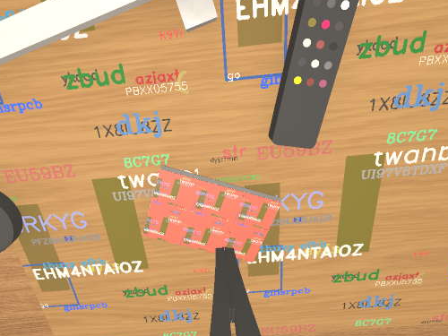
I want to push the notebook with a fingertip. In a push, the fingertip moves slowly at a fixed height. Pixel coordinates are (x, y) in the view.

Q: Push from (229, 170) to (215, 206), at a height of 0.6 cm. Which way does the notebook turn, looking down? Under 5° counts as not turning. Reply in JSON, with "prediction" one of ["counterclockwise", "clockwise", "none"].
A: {"prediction": "none"}

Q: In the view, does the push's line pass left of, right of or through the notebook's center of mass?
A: Through it
